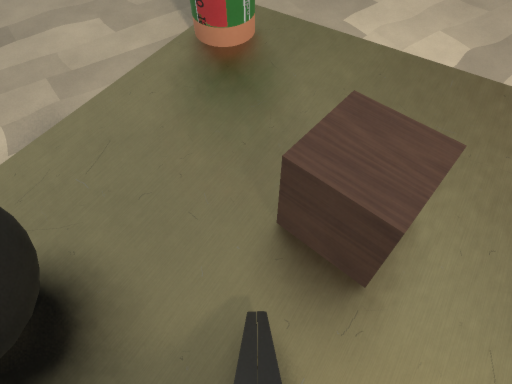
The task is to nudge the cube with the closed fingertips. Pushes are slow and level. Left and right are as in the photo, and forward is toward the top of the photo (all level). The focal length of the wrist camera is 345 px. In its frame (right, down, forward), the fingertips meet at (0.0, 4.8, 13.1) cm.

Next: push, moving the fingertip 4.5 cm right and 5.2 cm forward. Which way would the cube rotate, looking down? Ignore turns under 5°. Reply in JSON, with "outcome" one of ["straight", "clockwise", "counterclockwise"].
{"outcome": "straight"}

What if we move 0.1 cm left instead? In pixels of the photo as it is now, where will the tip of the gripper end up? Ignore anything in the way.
(254, 318)
